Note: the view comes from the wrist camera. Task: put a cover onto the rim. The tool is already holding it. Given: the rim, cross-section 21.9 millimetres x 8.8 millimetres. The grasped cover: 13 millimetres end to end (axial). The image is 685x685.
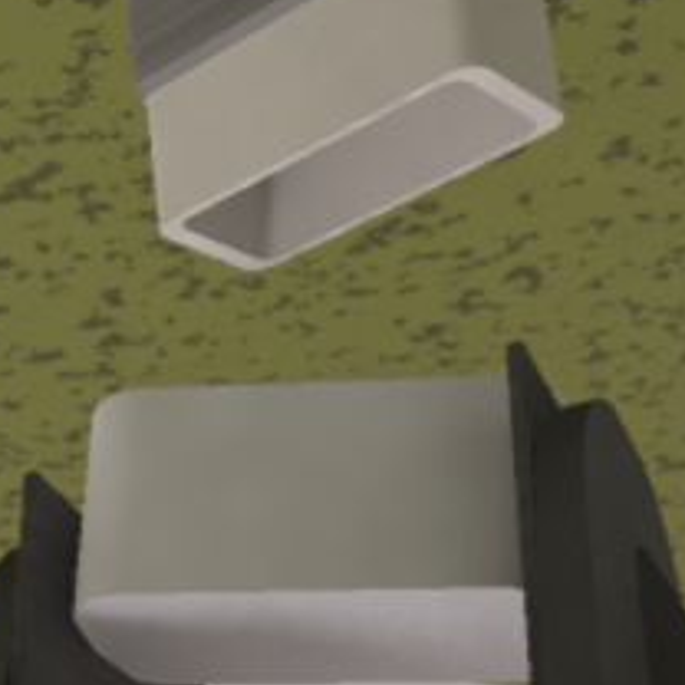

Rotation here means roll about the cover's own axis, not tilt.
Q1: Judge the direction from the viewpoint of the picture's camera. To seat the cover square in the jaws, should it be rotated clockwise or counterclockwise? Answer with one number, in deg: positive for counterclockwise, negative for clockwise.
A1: 15
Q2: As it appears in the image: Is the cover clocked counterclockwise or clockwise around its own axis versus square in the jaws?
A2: clockwise
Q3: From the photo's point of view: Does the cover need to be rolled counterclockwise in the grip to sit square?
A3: yes
